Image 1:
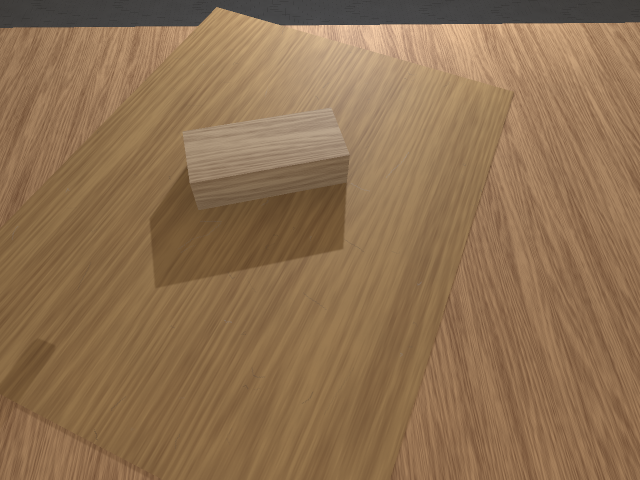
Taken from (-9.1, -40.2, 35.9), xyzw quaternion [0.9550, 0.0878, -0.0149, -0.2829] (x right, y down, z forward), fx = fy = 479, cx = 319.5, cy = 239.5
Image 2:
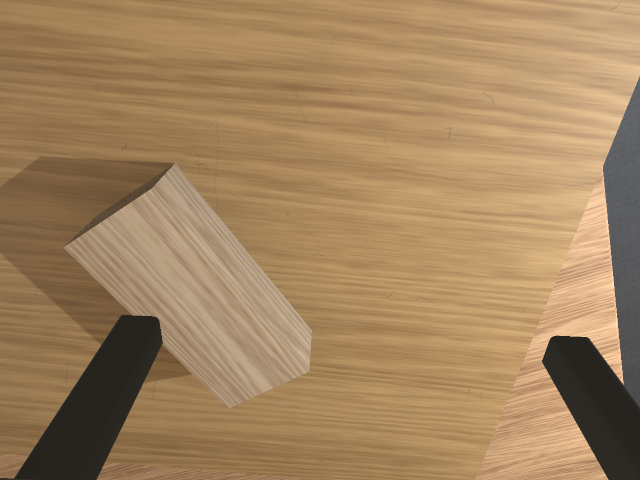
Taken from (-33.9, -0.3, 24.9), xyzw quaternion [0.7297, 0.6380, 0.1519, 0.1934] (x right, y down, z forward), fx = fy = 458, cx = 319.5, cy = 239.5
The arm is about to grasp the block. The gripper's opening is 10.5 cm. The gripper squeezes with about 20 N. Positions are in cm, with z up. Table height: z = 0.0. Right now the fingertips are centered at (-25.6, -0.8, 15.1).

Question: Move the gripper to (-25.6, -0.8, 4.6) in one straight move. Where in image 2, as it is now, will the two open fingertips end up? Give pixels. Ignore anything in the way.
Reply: (234, 186) and (454, 196)

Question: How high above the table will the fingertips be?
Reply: 4.6 cm

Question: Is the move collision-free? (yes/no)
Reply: yes
